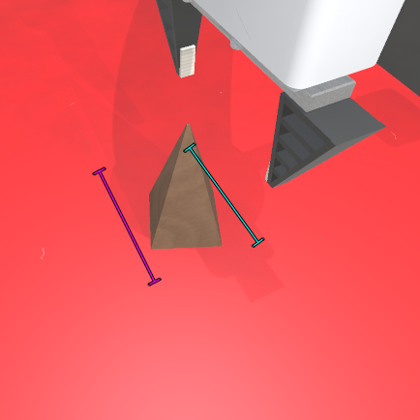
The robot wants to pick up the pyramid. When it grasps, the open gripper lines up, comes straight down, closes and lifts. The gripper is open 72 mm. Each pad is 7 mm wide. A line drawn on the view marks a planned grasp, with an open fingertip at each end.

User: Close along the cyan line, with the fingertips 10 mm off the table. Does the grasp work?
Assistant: No.
